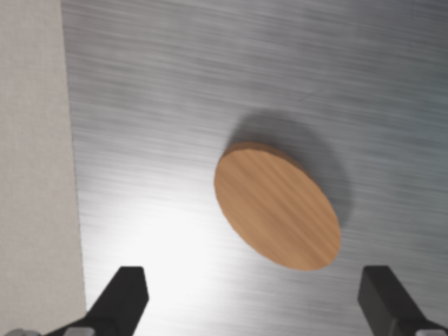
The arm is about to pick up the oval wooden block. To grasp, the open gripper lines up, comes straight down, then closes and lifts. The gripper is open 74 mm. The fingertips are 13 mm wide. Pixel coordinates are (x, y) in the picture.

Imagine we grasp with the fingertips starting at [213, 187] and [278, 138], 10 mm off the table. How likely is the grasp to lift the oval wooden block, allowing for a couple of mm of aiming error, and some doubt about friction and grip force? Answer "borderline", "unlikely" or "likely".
borderline
